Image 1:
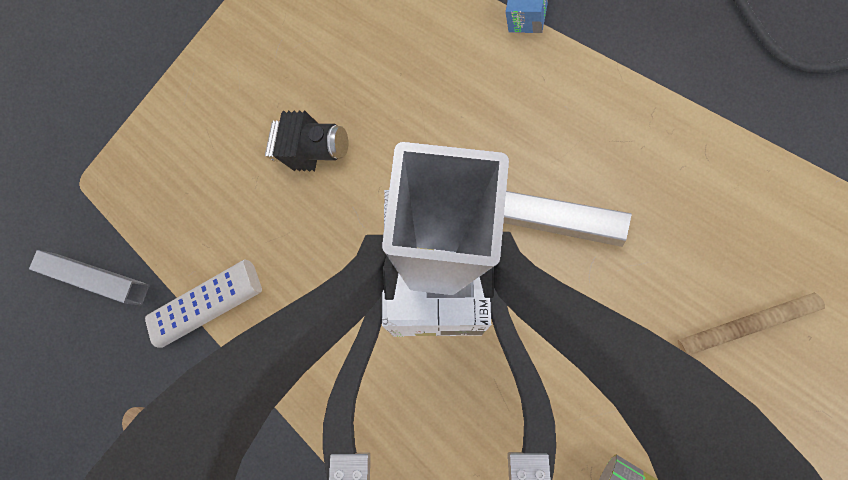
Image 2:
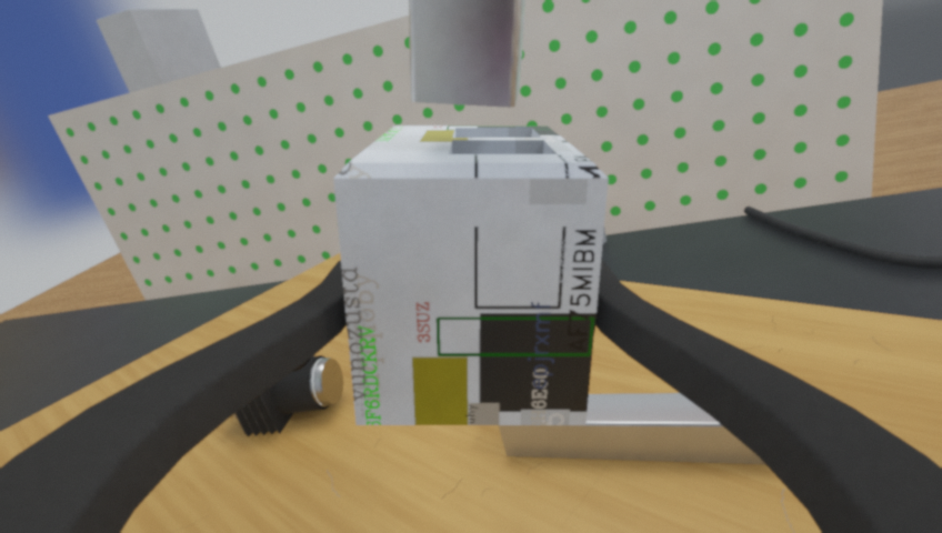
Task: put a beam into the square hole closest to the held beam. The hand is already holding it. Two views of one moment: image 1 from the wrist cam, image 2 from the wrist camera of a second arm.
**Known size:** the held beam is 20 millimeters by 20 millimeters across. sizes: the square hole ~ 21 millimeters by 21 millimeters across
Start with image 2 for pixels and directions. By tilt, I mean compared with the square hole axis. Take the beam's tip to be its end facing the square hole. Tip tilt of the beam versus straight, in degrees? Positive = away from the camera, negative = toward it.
+7.4°
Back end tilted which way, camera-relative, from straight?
Toward the camera.
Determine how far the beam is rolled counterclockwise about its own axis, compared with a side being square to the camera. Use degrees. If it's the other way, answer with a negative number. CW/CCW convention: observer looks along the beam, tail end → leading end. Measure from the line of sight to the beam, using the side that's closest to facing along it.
-7.1
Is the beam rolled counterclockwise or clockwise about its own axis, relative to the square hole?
Clockwise
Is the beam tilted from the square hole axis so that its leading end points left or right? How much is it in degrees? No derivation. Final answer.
1.8° left
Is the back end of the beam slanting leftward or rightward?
It slants rightward.
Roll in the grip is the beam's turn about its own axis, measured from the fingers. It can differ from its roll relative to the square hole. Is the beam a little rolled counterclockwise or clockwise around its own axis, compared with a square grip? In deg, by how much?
7.5° clockwise
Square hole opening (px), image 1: (449, 274)
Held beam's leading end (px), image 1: (434, 269)
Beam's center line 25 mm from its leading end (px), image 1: (435, 263)
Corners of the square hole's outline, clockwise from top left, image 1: (425, 251), (472, 251), (474, 297), (426, 298)
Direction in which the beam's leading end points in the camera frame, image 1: [0.00, 0.15, 0.99]
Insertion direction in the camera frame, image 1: [0.03, 0.28, 0.96]
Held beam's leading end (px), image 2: (468, 95)
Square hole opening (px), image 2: (500, 146)
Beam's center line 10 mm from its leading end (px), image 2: (469, 42)
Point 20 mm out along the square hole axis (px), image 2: (502, 43)
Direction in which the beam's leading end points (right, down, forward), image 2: [-0.03, 0.88, 0.47]
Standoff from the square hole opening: 10 mm
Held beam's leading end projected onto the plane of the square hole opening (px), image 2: (468, 146)
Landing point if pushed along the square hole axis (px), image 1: (434, 274)
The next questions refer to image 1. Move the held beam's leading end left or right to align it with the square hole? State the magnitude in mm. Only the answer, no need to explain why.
7 mm right
